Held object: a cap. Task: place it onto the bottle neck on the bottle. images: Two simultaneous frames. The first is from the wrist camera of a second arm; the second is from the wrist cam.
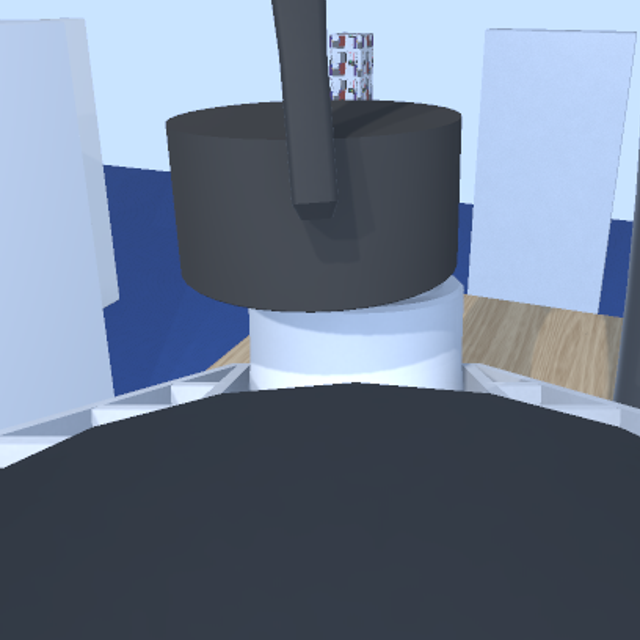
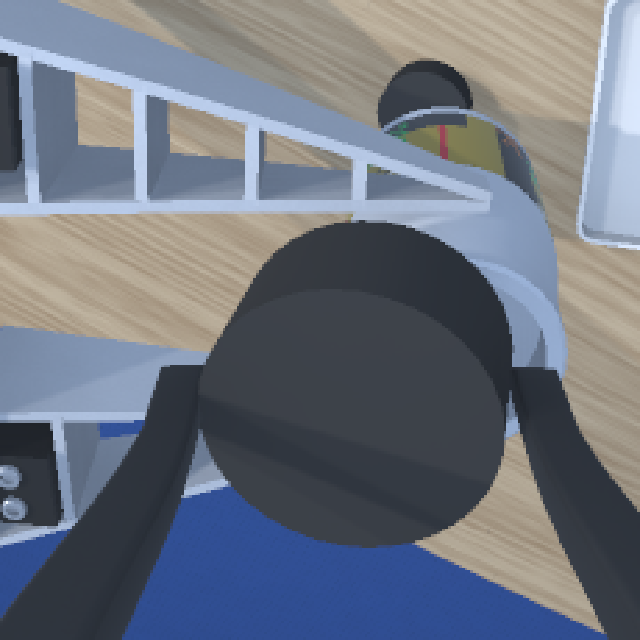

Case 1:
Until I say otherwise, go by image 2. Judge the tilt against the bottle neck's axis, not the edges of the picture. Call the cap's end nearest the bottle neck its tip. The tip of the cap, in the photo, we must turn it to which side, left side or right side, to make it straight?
left

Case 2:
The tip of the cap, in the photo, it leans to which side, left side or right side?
right

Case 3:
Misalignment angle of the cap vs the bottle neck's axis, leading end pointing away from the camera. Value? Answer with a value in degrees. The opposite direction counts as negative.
2

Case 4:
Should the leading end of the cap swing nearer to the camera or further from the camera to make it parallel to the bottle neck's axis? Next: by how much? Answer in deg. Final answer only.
nearer, 2°

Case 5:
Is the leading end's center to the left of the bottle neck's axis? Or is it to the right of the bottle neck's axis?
left

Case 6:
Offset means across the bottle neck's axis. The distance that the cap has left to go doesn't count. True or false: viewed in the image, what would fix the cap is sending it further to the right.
True

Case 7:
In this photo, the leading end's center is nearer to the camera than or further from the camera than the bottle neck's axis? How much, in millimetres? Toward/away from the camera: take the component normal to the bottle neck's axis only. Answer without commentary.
nearer, 6.8 mm

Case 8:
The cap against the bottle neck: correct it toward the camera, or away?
away
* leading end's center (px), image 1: (320, 260)
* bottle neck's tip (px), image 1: (356, 280)
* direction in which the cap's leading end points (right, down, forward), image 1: [0.02, 0.94, 0.34]
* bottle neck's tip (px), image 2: (452, 362)
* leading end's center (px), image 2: (374, 347)
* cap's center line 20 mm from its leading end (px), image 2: (350, 420)
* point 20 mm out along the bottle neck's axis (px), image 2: (456, 437)
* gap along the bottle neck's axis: 6.2 mm
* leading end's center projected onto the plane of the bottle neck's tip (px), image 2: (376, 326)
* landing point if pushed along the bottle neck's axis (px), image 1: (320, 299)

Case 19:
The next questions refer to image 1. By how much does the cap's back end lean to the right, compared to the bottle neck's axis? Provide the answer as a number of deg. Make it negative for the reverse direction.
-1

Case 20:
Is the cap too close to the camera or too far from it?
Too close
